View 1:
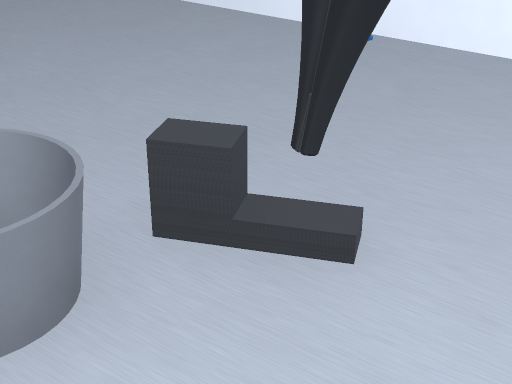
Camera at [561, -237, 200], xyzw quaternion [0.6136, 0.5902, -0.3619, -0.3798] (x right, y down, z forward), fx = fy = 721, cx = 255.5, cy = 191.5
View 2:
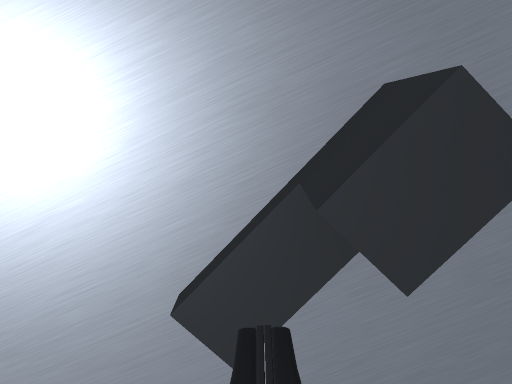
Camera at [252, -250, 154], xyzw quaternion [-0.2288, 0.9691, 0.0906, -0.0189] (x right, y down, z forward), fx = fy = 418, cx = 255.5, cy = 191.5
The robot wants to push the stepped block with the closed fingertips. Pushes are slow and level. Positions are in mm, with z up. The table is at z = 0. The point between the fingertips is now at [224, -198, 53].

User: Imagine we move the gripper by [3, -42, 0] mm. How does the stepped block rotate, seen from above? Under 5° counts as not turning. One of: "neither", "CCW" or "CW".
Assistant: CW

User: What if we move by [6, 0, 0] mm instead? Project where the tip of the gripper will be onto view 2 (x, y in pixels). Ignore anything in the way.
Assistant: [243, 328]

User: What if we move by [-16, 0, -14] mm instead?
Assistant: [311, 335]

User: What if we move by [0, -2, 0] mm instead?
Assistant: [267, 331]
